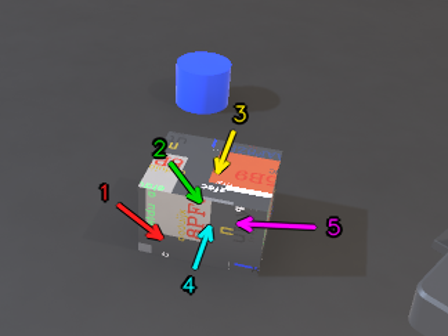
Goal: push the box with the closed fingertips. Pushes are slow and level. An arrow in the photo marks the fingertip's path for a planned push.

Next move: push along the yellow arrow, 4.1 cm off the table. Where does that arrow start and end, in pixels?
From (233, 132) to (217, 171)

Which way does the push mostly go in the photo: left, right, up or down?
down

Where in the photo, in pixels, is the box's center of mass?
(211, 200)

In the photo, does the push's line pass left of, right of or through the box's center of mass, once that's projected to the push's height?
Through it

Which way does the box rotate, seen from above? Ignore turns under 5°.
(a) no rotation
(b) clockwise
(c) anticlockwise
a
